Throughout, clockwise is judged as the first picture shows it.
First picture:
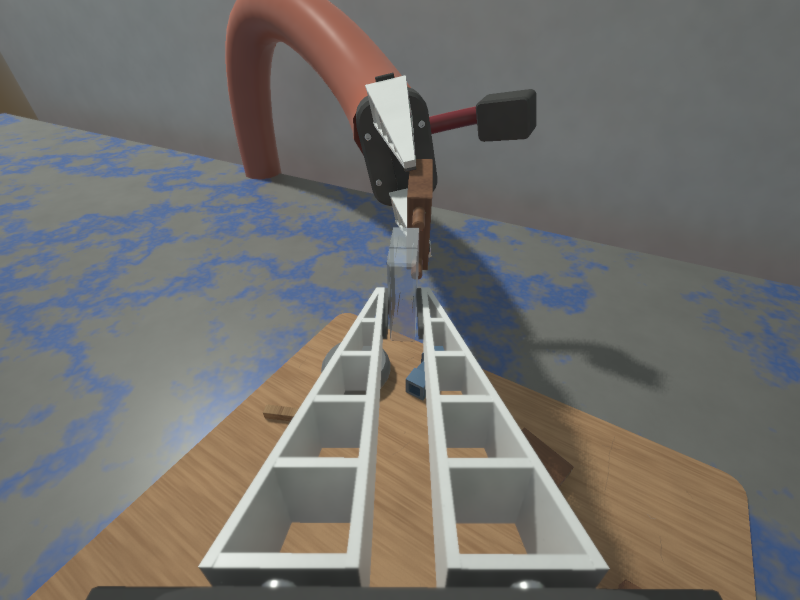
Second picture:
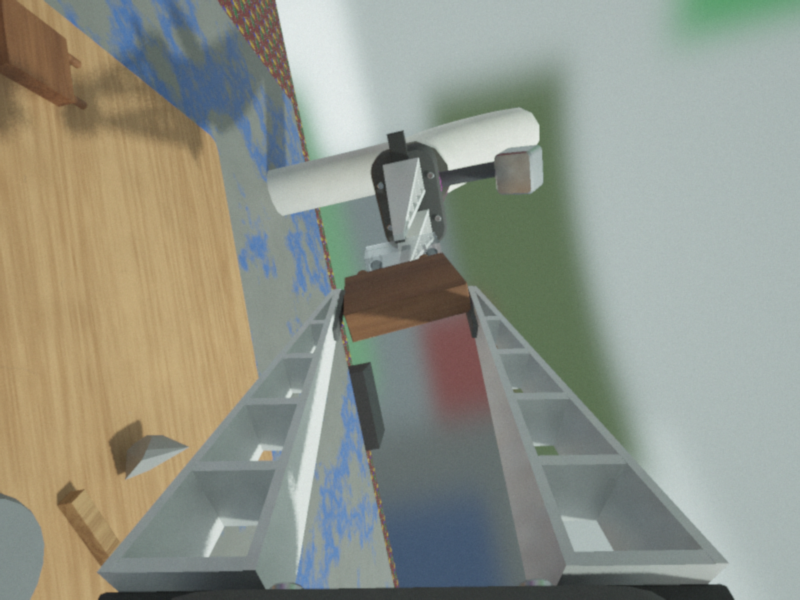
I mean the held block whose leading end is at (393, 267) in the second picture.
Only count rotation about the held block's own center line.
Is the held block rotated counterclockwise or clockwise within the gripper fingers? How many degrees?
clockwise, 11.4°

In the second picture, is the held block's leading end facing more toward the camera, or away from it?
away

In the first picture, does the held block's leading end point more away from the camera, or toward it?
toward
